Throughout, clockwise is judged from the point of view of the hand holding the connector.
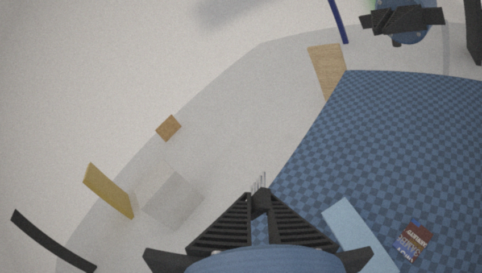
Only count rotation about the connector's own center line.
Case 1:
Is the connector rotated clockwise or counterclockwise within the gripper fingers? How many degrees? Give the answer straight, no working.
18 degrees clockwise
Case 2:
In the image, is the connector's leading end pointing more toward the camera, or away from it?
away
